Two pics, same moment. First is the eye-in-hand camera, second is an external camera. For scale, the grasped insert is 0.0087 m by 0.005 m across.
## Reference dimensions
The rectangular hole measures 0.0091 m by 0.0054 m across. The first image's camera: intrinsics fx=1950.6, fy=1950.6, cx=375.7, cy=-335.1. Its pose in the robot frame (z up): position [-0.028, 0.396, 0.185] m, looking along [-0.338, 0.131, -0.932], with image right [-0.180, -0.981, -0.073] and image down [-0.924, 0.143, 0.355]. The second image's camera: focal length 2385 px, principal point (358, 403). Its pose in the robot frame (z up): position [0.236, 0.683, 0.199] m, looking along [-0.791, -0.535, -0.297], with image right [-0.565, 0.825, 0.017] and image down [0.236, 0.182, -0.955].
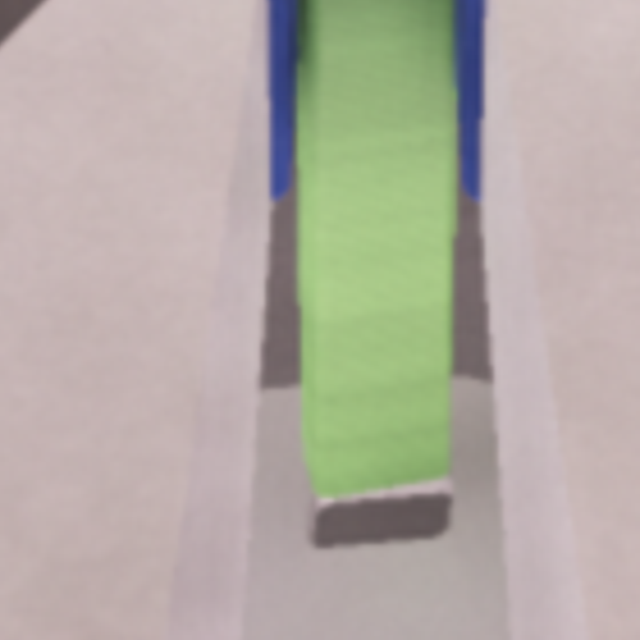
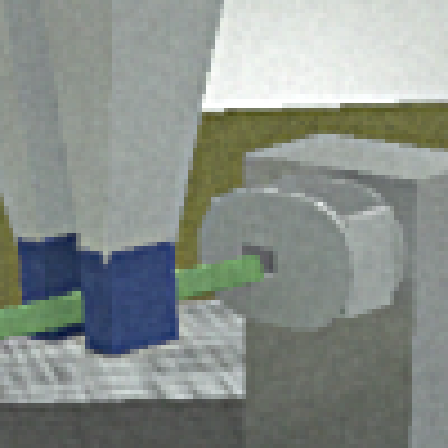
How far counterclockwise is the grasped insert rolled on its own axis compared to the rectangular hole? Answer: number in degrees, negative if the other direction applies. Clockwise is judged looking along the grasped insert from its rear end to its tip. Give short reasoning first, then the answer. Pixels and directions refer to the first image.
Across its tip, its midline runs from (315, 476) to (435, 456)
Matched to the rectangular hole, that would run from (315, 462) to (437, 469)
So it's rolled about 17° counterclockwise
Final answer: 17

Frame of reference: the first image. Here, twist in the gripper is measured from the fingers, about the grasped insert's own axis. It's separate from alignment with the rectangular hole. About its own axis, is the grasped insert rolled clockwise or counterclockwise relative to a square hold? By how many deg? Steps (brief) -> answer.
Across its tip, its midline runs from (315, 476) to (435, 456)
Square in the fingers, that would run from (314, 466) to (437, 466)
So it's rolled about 13° counterclockwise
Final answer: counterclockwise, 13 degrees

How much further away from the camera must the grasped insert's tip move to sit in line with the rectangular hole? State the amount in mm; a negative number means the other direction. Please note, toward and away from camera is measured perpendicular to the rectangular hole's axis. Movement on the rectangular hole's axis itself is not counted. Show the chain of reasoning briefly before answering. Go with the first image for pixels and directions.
The first image: tip at (375, 466), rectangular hole at (379, 510)
The second image: tip at (248, 269), rectangular hole at (255, 260)
Let g be the gap along the axis, d the offset away from the first image's camera, and s the offset to the right in the first image
s ≈ 0.4 mm
In the first image it looks 2.5 mm out along the axis: 0.74 g + 0.68 d = 2.5
In the second image it looks 1.3 mm across the axis (down is positive): 0.99 d - 0.15 s = 1.3
Solving: g = 2.1 mm, d = 1.4 mm
Final answer: -1.4

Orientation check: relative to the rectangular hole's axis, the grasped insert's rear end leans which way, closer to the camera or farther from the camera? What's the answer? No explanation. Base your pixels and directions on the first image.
closer

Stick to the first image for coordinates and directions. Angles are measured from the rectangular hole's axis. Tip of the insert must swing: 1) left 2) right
2

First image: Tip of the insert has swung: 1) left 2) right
1
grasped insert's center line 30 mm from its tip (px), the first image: (375, 52)
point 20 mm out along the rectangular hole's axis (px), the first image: (318, 246)
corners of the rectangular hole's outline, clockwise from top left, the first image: (313, 484), (453, 471), (449, 537), (304, 549)
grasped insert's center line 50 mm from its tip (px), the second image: (38, 316)
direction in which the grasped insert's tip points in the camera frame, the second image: [0.70, -0.20, 0.68]
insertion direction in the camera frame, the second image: [0.56, -0.24, 0.79]
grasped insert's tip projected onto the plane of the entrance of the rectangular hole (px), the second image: (255, 267)
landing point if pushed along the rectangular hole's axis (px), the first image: (381, 492)

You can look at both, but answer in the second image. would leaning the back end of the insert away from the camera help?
no
